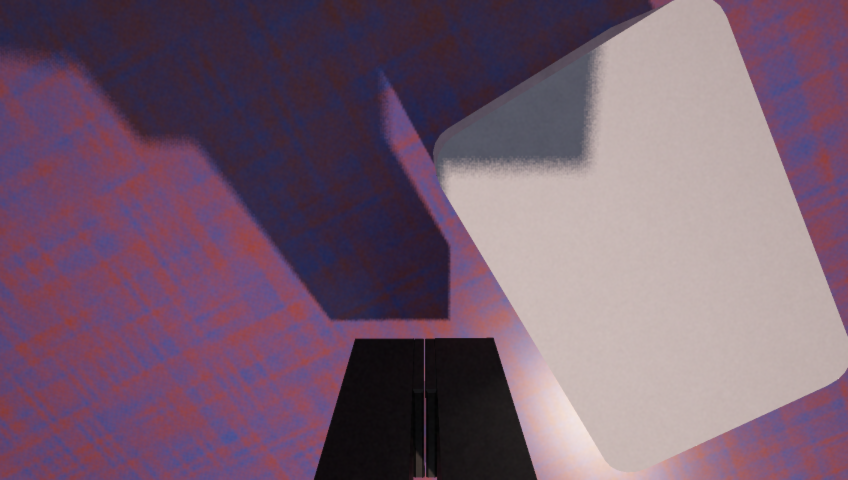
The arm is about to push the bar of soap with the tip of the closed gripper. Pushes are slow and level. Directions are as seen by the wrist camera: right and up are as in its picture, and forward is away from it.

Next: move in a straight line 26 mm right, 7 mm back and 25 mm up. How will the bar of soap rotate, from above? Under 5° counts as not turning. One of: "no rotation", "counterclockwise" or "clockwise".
clockwise

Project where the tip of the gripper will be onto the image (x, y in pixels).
(550, 265)
